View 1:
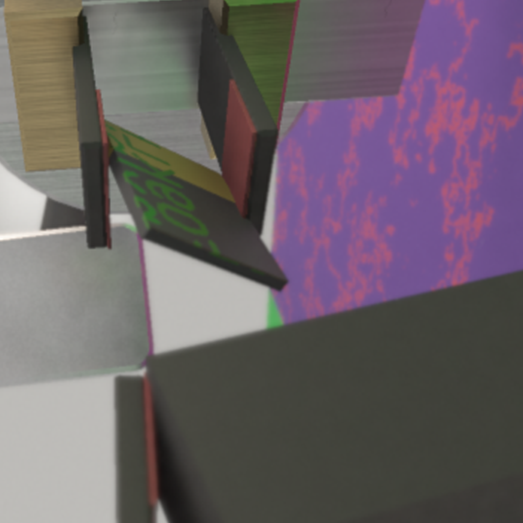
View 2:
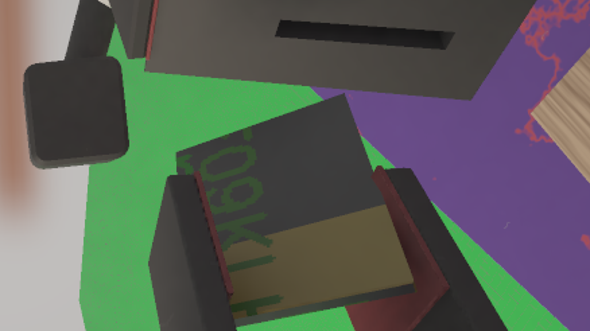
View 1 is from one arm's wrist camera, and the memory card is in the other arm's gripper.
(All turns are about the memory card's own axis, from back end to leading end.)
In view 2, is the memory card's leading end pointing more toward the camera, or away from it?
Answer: Away

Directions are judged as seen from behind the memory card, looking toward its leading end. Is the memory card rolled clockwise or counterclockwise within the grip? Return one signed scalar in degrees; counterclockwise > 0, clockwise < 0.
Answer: 32

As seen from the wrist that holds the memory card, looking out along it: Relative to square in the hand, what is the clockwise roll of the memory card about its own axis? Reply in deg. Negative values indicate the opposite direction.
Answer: -32

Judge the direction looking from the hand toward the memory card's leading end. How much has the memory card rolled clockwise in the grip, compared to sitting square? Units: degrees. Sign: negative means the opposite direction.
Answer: -32
